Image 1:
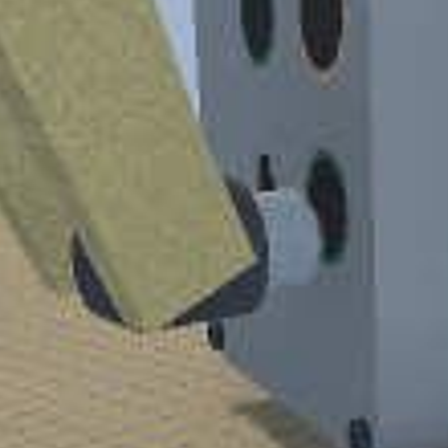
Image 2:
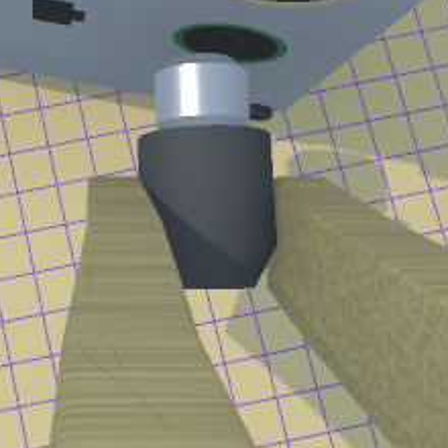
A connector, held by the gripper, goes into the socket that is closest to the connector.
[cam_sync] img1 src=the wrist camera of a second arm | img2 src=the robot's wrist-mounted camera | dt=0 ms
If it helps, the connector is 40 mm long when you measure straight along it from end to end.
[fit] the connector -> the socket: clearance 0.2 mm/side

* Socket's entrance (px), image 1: (326, 207)
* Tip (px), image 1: (305, 235)
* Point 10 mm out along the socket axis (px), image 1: (270, 213)
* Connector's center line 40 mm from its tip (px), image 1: (91, 268)
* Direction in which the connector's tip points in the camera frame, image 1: [0.85, -0.21, 0.48]
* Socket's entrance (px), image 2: (229, 43)
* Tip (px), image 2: (199, 62)
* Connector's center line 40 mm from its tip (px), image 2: (209, 287)
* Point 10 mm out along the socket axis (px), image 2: (221, 98)
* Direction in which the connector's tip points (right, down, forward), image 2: [0.00, -0.98, 0.20]
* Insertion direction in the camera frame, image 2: [0.19, -0.96, 0.21]
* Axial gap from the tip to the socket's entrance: 2.6 mm
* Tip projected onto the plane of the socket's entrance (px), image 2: (201, 48)
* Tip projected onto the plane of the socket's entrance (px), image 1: (319, 234)
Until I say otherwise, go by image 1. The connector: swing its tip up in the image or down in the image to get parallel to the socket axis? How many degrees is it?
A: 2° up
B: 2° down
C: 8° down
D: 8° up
B
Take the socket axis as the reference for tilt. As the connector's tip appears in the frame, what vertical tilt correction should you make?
Tip tilted down
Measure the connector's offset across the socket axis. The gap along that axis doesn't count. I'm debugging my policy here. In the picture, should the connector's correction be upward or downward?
Upward
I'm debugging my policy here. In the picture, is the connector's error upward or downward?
Downward
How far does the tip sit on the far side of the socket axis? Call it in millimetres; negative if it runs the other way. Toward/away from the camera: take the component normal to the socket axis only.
4.6
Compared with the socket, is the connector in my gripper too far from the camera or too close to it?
It's too far from the camera.
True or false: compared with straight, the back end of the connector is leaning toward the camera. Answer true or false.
true
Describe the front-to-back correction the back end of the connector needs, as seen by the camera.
Leaning away from the camera
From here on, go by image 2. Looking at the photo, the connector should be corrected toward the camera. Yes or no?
Yes
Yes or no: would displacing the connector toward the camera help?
Yes
